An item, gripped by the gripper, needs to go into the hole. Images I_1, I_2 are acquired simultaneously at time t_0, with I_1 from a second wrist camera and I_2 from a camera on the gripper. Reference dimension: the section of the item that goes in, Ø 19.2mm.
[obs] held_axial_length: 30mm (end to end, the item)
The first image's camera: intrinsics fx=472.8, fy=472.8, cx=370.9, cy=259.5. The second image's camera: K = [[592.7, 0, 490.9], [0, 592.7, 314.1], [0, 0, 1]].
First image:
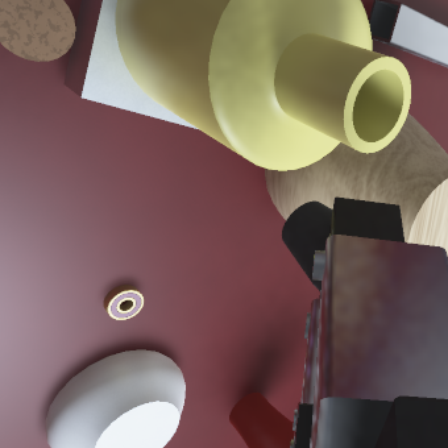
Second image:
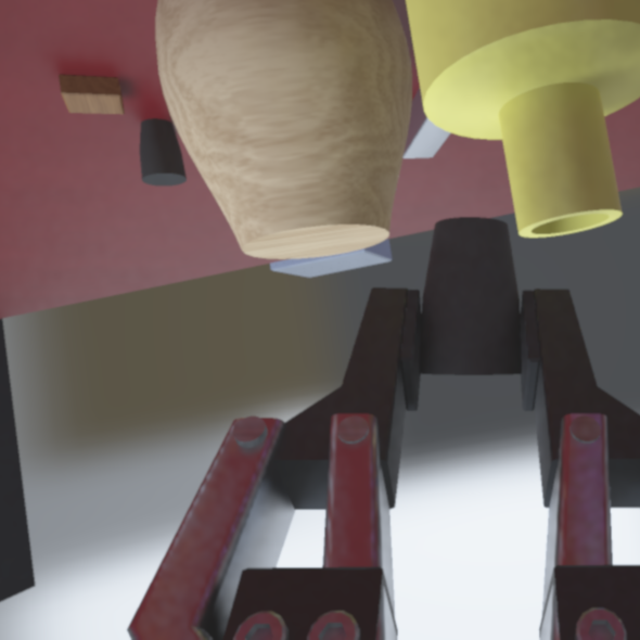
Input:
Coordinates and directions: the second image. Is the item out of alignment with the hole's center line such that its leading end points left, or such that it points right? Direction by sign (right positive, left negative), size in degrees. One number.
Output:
10

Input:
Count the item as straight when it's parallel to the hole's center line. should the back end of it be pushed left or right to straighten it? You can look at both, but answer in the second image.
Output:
right

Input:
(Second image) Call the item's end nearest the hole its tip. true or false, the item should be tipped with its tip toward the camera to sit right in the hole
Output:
true

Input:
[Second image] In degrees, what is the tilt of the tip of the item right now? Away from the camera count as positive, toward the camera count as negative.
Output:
+2°

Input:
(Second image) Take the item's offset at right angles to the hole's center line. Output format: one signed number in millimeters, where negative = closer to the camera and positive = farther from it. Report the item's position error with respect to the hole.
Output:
-31.2

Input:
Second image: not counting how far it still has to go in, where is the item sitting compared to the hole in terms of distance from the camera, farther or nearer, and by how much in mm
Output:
nearer, 31.2 mm
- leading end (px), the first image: (304, 224)
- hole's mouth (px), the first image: (379, 107)
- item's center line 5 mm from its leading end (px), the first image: (315, 234)
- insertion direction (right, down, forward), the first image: [-0.70, -0.46, 0.55]
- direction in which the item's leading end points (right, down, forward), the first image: [-0.67, -0.59, 0.44]
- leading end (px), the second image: (471, 225)
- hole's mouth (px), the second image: (569, 224)
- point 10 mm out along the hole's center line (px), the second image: (576, 263)
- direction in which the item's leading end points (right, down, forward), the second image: [0.00, -1.00, 0.07]
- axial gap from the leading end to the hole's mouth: 2.2 mm
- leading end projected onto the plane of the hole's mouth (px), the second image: (469, 214)
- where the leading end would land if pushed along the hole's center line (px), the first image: (299, 220)

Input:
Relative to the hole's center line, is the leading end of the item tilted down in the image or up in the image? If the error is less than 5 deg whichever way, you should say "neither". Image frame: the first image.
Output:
up
